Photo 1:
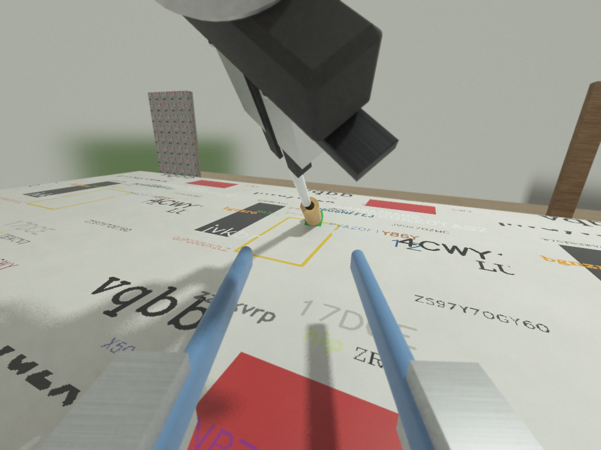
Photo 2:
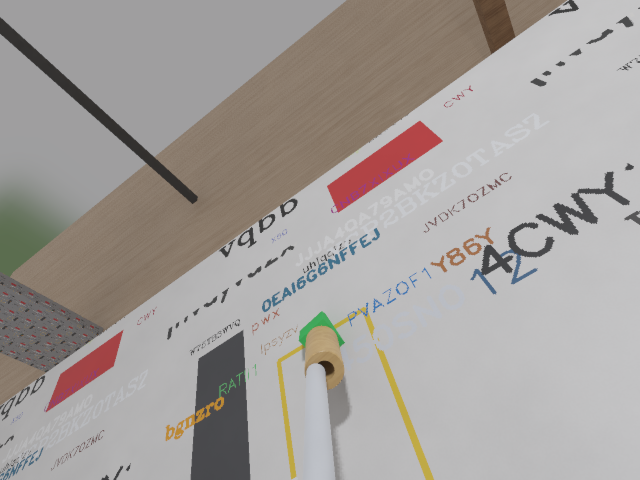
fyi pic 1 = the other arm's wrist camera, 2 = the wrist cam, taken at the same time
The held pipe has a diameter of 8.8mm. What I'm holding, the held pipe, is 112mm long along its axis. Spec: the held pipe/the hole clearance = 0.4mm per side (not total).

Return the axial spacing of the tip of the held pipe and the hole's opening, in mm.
1 mm

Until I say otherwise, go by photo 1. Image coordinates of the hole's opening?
[309, 205]

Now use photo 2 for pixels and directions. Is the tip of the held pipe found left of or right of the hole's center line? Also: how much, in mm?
left, 4 mm

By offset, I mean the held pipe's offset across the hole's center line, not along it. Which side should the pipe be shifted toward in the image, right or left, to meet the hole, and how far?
Right, 4 mm

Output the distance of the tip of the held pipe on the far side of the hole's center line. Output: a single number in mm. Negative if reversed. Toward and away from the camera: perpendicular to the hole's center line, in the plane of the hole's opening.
0

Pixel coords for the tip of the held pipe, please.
[315, 372]

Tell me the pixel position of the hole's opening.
[324, 370]

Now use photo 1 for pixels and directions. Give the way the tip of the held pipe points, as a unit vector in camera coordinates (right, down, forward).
[0.13, 0.24, 0.96]

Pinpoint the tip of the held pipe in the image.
[306, 202]

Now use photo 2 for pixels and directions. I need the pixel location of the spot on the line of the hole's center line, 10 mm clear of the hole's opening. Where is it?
[325, 378]

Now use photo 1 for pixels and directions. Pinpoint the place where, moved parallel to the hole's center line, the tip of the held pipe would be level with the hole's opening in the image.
[306, 203]

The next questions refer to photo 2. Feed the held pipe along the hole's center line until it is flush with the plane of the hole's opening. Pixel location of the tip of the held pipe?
[315, 371]

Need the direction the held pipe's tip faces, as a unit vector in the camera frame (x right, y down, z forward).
[-0.02, -0.03, 1.00]

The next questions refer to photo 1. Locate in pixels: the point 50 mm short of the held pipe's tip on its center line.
[299, 183]

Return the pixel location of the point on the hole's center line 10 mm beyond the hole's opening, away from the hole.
[308, 202]

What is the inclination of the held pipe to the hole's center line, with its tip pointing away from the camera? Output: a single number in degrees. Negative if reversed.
0

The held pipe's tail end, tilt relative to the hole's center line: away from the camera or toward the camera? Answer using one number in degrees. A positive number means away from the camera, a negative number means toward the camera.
0
